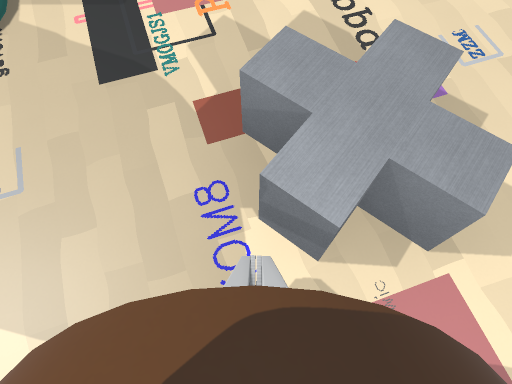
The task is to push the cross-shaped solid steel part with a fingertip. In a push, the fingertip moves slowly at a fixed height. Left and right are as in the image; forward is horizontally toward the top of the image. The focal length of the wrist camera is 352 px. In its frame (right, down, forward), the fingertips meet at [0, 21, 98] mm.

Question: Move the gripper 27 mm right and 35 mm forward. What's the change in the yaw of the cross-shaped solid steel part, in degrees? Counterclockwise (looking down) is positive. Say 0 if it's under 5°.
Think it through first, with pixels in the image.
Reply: The push goes from [256, 266] to [338, 158].
In the image, it goes mostly up.
The center of mass is at [356, 138]. Projected to the push's height, it's at [359, 133].
The push's line passes through the center of mass.
Pushing up, through the center of mass, slides it with almost no turn.
Answer: 0

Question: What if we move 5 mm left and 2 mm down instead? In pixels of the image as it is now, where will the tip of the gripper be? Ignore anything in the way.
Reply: [236, 268]

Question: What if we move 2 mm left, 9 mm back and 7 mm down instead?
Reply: [248, 303]
